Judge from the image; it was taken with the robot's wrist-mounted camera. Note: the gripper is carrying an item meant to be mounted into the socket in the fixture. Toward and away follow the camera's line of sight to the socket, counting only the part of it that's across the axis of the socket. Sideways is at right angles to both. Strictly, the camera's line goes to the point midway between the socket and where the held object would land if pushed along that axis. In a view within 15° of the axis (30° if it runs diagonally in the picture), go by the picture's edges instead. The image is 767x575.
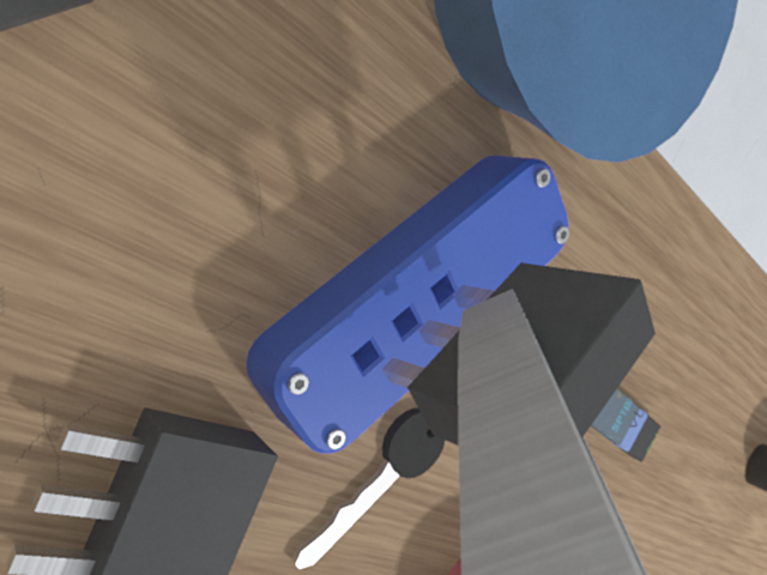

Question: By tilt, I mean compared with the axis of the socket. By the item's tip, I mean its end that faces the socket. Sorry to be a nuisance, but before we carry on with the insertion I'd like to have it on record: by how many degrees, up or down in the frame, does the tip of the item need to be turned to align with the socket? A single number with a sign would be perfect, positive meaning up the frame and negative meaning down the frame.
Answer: +6°
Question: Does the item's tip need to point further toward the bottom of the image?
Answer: No
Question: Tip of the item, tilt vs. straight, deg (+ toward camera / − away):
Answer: 4°
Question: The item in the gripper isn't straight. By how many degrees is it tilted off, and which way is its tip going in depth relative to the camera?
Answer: 4°, tip toward the camera
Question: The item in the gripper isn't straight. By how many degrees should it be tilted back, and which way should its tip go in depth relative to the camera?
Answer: 4°, tip away from the camera
